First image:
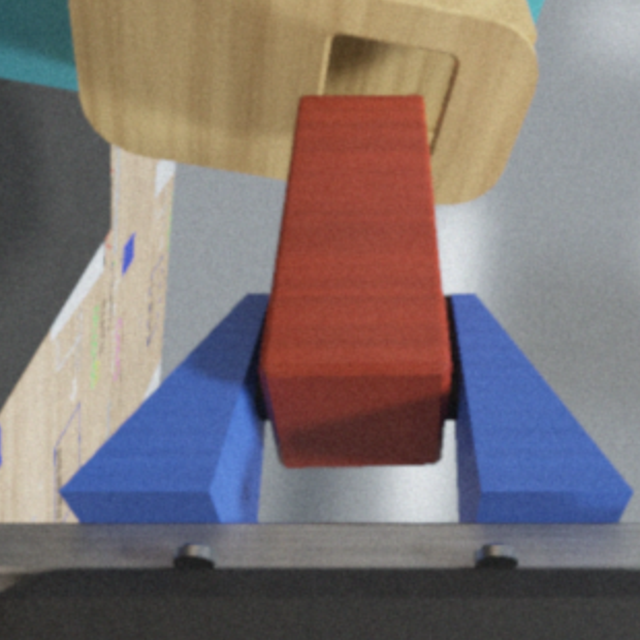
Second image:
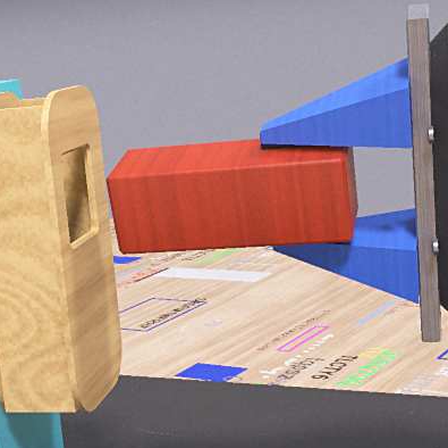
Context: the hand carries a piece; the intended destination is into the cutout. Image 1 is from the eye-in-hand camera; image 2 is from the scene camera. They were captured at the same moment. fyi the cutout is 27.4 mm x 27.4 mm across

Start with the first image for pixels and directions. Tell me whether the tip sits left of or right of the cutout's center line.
Left
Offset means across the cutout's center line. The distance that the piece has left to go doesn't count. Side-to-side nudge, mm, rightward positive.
4.1 mm
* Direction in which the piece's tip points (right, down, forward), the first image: [-0.02, -0.70, 0.71]
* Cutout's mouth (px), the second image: (80, 194)
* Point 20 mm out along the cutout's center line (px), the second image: (142, 191)
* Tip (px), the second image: (122, 201)
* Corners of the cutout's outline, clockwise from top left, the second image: (61, 156), (89, 145), (98, 229), (71, 247)
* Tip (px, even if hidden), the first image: (363, 145)
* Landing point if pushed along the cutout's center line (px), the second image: (86, 203)
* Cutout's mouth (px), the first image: (383, 101)
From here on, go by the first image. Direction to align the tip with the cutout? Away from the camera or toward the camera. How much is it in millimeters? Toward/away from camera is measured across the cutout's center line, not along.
3.7 mm toward
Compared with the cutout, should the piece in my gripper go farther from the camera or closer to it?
It should go closer to the camera.
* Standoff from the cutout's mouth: 12.0 mm
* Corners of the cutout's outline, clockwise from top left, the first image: (332, 33), (457, 58), (427, 160), (315, 141)
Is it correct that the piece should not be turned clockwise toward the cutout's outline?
No
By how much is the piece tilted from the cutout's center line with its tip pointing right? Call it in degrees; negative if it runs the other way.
-1
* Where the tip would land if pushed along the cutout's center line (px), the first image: (364, 115)
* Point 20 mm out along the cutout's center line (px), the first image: (382, 153)
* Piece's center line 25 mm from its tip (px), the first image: (361, 218)
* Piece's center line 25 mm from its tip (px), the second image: (199, 195)
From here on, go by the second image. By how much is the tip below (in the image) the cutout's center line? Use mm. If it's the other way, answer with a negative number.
2.8
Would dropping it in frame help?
No
